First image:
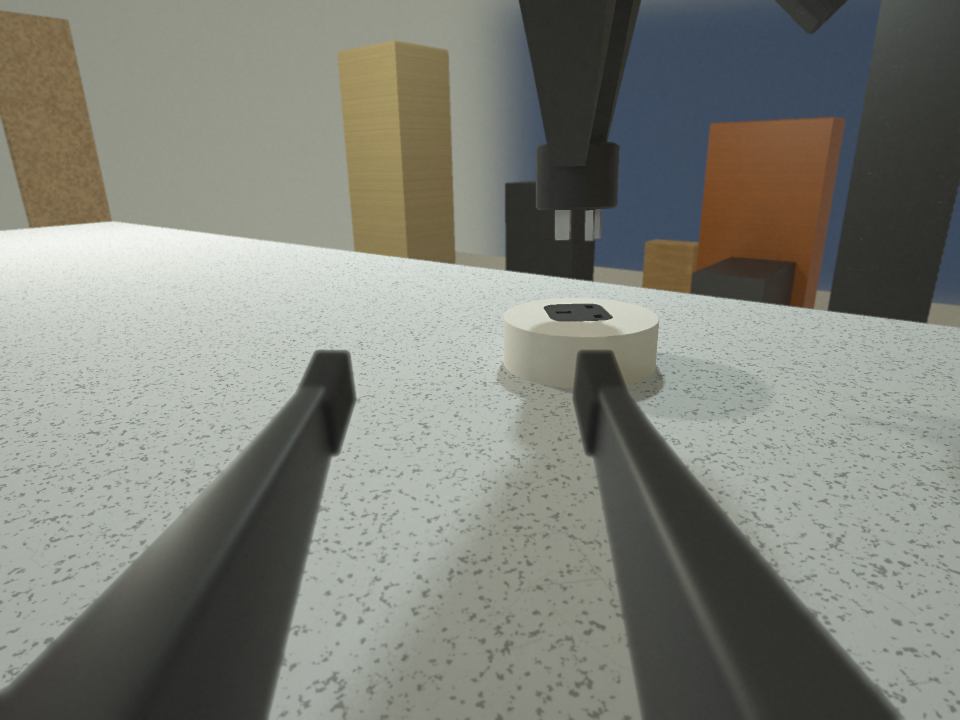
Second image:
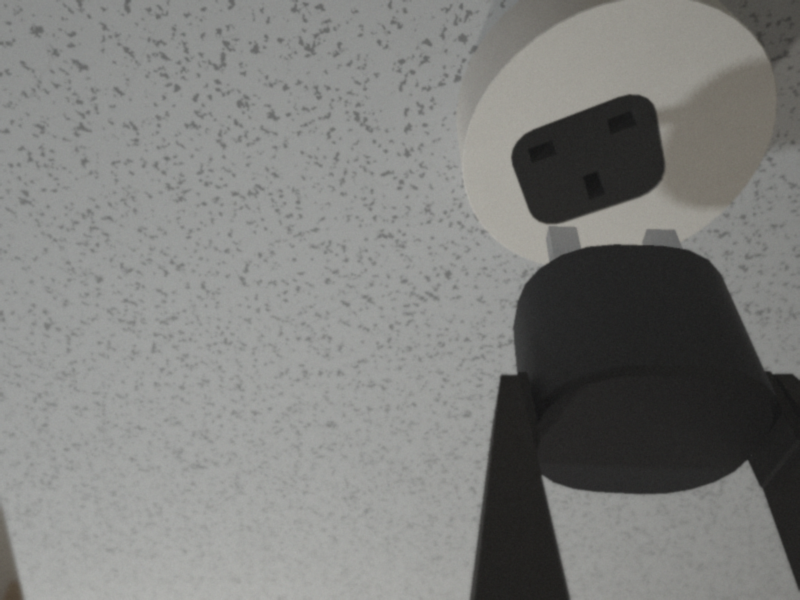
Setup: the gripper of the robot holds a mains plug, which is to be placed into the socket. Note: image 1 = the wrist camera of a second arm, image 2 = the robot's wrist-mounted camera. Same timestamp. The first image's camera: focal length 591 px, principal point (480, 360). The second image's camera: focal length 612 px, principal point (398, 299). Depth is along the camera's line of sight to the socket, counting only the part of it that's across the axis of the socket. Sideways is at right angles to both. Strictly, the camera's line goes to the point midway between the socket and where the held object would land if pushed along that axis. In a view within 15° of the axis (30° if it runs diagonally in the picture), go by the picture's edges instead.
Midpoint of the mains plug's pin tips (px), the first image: (576, 239)
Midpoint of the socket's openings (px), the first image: (577, 312)
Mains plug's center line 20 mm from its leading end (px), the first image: (576, 202)
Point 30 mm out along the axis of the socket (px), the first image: (578, 258)
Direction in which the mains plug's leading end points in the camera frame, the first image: [0.02, 0.96, 0.26]
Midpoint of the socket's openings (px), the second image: (588, 164)
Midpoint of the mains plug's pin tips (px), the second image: (599, 264)
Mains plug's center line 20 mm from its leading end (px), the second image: (615, 325)
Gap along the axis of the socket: 3.96 cm
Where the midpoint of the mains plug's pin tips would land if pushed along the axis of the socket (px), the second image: (567, 173)
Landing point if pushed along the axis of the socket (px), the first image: (573, 309)
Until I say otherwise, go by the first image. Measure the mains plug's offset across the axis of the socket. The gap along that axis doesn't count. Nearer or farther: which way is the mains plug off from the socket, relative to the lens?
Farther
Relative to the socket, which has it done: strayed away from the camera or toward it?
away
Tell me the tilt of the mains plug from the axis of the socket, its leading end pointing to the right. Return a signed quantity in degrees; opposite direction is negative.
+1
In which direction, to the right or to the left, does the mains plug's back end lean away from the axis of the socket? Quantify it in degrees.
1° left
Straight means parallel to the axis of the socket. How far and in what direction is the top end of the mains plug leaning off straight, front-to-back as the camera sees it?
4° away from the camera
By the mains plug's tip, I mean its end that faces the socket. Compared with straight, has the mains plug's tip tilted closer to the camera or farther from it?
Closer to the camera.
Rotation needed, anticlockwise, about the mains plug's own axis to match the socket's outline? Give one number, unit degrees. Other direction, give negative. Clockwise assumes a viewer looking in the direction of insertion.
+24
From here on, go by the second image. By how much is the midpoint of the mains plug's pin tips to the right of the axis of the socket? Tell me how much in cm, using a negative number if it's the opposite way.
-0.62
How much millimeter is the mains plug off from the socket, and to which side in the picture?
6.2 mm to the left
